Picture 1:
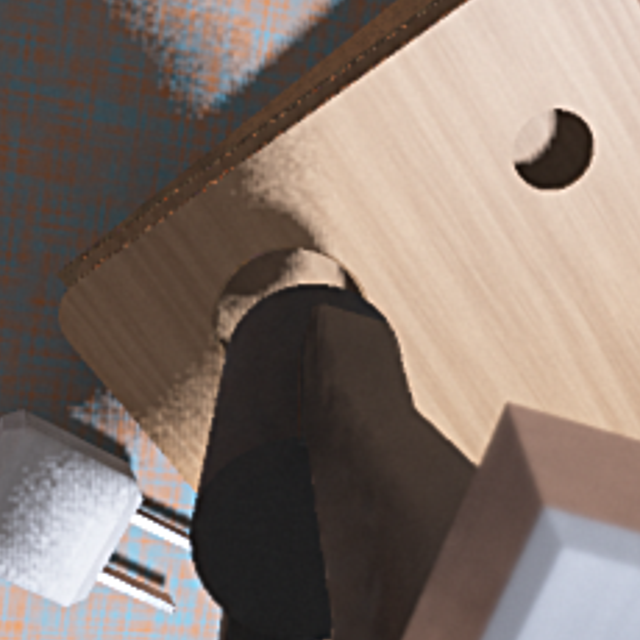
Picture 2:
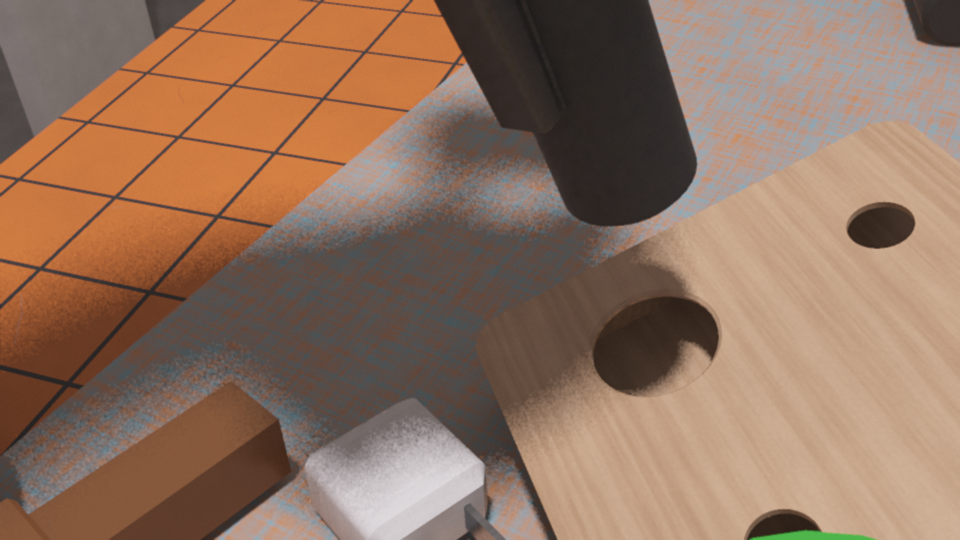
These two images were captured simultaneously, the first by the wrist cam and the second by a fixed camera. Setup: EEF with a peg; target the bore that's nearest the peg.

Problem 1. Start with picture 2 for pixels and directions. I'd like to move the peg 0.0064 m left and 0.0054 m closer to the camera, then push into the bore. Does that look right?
Yes. It's already straight, so go ahead.
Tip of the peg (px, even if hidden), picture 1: [313, 363]
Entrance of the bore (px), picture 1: [291, 323]
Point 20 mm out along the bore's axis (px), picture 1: [290, 370]
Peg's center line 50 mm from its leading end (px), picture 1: [308, 548]
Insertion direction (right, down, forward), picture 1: [0.02, -0.47, 0.88]
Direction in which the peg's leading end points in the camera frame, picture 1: [0.03, -0.46, 0.89]
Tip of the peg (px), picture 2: [631, 184]
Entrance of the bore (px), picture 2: [653, 341]
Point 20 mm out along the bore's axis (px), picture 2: [627, 275]
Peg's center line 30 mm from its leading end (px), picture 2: [580, 48]
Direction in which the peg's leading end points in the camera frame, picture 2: [0.36, 0.67, 0.65]
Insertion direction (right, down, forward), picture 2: [0.35, 0.66, 0.66]
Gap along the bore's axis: 0.0356 m
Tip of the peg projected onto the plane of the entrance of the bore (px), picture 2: [676, 310]
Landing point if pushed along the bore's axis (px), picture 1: [312, 280]
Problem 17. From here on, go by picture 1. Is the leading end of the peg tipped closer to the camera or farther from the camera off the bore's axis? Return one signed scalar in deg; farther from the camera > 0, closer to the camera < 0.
1
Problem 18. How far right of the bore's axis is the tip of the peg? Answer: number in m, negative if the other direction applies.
0.0034
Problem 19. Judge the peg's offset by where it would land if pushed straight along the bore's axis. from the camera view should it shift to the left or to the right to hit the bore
to the left
